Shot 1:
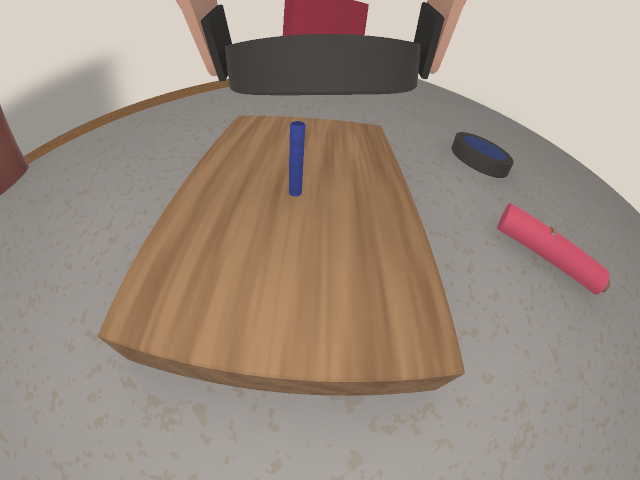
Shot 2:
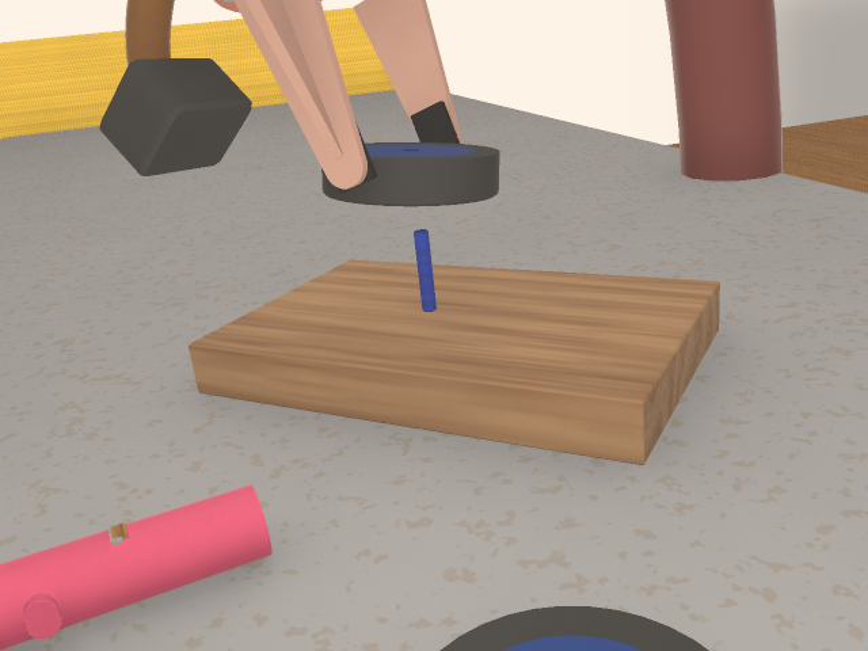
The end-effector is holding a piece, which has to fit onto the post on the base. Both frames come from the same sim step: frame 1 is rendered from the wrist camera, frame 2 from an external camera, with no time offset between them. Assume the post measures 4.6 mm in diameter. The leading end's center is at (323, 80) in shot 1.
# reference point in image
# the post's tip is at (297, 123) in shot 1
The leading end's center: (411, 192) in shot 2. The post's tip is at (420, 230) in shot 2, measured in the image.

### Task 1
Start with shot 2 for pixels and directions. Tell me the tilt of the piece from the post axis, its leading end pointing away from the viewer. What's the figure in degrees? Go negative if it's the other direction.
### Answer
-3

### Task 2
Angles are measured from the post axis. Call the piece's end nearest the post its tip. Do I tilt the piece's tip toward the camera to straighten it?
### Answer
No.

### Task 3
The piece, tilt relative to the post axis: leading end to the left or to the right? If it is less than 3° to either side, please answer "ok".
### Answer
Left

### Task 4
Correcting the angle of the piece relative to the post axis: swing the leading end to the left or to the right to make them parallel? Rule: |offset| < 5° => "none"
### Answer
Right

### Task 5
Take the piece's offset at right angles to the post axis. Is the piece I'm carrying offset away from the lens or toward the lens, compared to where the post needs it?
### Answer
It's offset toward the lens.

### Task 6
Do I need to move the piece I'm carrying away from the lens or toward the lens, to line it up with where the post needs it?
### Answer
I need to move it away from the lens.

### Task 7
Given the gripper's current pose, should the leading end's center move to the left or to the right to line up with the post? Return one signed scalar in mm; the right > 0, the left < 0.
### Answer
1.6

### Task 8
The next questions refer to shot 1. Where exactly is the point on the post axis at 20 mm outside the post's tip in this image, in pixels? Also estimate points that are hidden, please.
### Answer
(301, 57)

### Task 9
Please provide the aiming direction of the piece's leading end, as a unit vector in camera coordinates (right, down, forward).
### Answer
[0.01, 0.76, 0.65]

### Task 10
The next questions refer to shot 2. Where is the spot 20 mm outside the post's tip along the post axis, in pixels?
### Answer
(413, 165)

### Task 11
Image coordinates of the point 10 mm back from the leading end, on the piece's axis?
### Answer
(410, 158)

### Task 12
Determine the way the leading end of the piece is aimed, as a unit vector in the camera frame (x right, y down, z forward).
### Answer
[-0.01, 0.95, 0.30]

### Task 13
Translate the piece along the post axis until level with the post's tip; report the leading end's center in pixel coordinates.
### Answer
(416, 236)

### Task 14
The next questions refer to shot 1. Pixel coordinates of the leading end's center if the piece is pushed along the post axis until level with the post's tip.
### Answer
(319, 122)

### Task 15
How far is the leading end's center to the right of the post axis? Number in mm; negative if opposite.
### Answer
6.4

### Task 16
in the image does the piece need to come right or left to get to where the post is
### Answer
left
